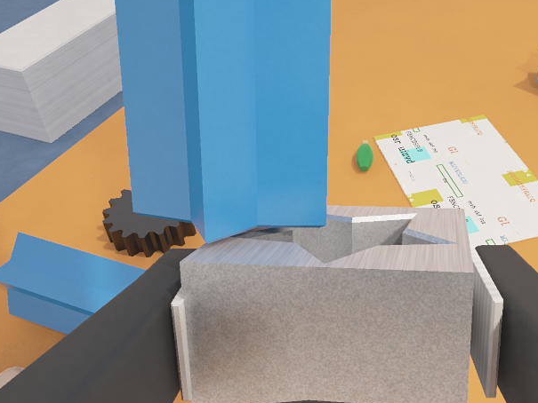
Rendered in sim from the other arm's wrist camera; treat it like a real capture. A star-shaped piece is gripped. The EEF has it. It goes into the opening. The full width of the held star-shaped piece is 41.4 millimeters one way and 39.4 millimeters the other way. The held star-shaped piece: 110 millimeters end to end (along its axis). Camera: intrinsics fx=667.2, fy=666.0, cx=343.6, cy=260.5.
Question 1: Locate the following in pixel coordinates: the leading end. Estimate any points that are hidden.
(237, 213)
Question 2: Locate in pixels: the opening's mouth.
(344, 231)
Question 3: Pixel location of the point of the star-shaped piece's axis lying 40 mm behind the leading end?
(231, 18)
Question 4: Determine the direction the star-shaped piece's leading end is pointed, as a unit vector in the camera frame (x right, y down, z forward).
[-0.03, 0.93, 0.36]
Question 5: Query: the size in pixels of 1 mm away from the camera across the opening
1.2
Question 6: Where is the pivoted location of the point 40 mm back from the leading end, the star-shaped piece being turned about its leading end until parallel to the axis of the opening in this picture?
(227, 19)
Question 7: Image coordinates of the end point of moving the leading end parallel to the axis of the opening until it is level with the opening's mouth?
(237, 224)
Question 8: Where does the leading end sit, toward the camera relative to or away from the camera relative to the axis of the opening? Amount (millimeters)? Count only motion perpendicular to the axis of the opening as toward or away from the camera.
Away, 8.2 mm
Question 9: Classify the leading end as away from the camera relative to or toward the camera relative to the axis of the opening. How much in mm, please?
Away, 8.2 mm
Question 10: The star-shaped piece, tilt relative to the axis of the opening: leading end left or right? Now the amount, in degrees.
Left, 2 degrees
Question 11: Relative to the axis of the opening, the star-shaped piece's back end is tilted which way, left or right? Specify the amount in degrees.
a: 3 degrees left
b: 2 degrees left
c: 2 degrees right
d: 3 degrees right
c
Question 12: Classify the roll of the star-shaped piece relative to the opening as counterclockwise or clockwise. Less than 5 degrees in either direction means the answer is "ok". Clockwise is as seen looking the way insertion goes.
ok
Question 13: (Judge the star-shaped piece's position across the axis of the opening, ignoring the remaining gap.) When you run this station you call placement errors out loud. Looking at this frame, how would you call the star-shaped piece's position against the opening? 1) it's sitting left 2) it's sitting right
1
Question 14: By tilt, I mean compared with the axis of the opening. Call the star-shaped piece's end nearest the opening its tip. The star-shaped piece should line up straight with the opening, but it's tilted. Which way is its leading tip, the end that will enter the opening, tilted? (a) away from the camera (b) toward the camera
a
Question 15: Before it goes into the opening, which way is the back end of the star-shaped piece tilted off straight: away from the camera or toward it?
The back end is tilted 5° toward the camera.
